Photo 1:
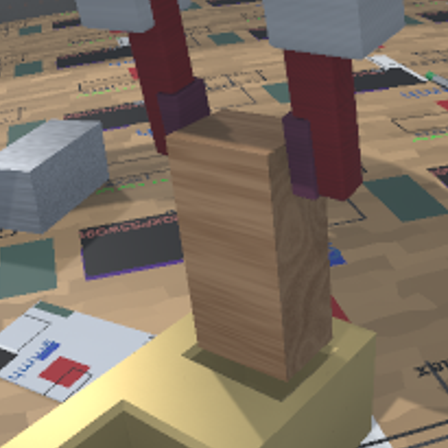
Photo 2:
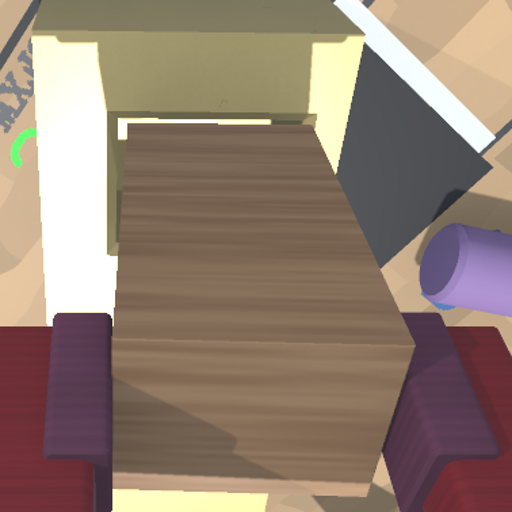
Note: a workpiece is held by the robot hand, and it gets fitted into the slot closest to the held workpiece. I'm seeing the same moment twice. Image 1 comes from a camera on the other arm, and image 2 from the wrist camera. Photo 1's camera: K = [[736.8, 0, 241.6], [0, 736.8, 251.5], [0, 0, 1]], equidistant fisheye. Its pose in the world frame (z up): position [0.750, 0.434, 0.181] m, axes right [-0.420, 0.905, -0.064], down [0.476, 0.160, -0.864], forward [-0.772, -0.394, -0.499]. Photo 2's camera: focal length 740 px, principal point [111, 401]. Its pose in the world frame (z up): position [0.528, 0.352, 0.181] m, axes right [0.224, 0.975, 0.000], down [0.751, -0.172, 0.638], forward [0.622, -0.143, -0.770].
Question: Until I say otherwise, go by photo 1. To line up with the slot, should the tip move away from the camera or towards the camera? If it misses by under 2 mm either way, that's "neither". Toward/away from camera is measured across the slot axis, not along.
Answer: neither

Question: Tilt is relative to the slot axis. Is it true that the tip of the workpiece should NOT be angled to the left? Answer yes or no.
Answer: no

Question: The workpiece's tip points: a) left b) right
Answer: b

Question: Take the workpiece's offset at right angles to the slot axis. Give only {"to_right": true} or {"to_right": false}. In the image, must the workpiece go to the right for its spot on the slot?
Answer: {"to_right": false}

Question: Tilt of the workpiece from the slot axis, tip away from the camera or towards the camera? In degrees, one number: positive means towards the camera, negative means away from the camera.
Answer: 1

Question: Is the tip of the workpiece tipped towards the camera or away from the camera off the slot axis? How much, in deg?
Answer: Towards, 1°

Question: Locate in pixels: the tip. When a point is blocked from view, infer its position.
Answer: [265, 343]

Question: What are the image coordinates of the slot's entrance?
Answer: [259, 352]

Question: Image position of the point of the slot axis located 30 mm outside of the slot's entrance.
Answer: [253, 268]

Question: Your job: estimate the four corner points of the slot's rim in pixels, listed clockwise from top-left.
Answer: [189, 354], [241, 314], [329, 350], [280, 396]

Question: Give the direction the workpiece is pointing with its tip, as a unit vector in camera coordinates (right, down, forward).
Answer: [0.10, 0.87, 0.48]

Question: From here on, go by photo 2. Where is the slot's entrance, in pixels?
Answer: [205, 189]

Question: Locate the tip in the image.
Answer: [213, 187]

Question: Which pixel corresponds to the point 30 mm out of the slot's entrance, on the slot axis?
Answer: [223, 265]

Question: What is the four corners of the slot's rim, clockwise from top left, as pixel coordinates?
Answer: [117, 122], [305, 124], [283, 248], [115, 247]

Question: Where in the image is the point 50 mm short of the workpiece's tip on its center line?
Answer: [236, 338]

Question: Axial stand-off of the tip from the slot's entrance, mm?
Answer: 3 mm

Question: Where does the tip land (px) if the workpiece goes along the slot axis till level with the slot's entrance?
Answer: [212, 180]

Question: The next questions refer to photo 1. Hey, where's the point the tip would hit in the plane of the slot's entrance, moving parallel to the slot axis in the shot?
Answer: [265, 350]

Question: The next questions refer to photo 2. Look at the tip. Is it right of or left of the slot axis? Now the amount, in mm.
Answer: Right, 2 mm
